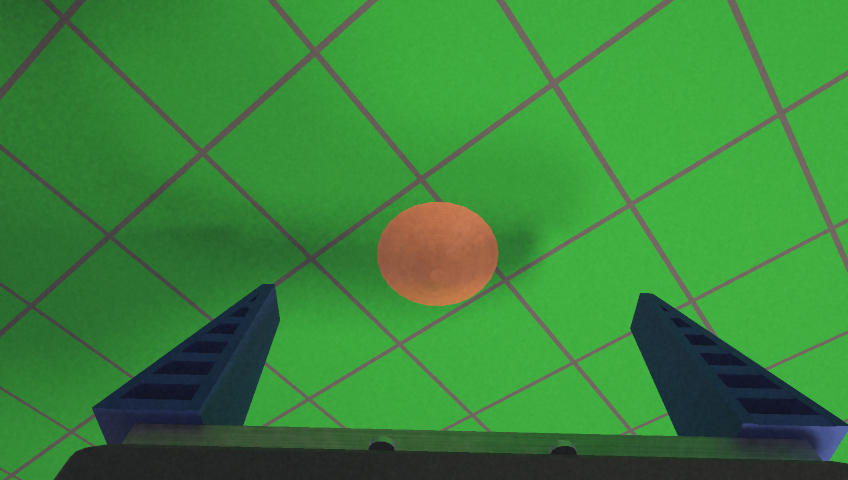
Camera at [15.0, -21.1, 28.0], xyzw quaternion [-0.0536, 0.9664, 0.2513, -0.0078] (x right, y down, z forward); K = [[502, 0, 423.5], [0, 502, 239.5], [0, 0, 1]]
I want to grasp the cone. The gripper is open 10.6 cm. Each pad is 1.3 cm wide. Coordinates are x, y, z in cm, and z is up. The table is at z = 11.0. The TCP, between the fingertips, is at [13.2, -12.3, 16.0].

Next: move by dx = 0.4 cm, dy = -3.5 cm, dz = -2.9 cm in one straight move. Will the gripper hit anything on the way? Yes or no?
No

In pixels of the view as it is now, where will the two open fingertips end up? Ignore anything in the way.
[285, 155] and [624, 163]

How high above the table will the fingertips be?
2.1 cm
